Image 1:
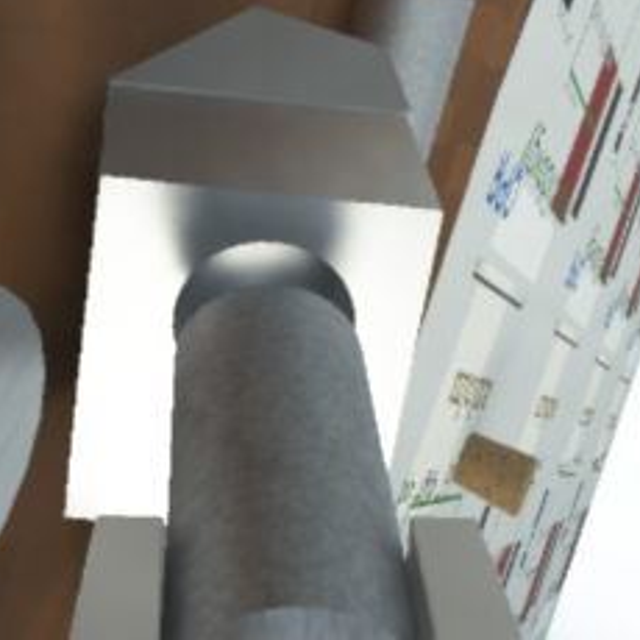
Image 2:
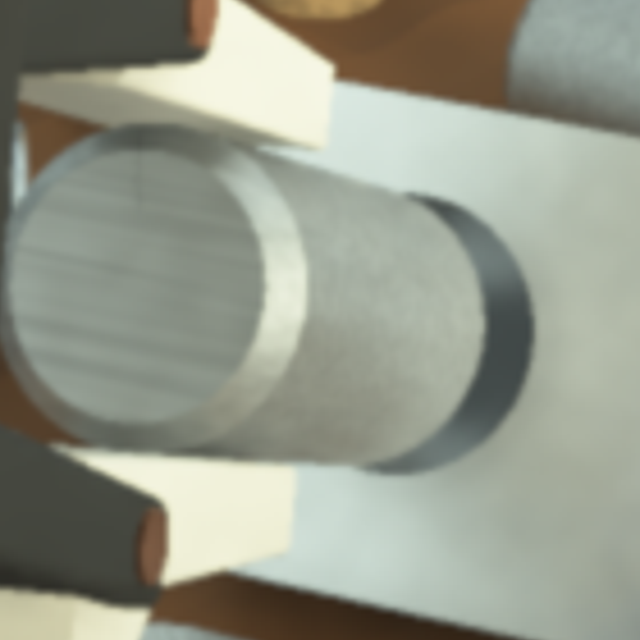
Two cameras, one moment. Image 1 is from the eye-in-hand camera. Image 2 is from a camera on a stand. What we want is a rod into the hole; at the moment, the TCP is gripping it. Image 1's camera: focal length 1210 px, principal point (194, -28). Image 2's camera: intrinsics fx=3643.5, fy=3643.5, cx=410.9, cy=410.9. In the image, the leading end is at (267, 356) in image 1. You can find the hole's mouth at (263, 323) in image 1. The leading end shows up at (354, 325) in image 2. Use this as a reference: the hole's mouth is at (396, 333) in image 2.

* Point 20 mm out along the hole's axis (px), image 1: (275, 440)
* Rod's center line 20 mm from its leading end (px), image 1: (277, 484)
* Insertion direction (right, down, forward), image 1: [-0.01, -0.33, 0.94]
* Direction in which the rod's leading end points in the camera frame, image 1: [0.01, -0.33, 0.95]
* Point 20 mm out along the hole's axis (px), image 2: (321, 315)
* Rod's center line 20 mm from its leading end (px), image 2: (270, 310)
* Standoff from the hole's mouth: 7.7 mm
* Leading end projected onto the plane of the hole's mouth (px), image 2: (382, 332)
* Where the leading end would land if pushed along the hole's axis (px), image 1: (263, 315)

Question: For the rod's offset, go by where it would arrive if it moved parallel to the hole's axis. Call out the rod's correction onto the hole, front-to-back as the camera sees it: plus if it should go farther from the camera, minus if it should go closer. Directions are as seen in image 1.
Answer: +1.1 mm

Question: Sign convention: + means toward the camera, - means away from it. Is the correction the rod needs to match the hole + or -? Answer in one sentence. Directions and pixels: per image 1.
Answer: The correction is -.
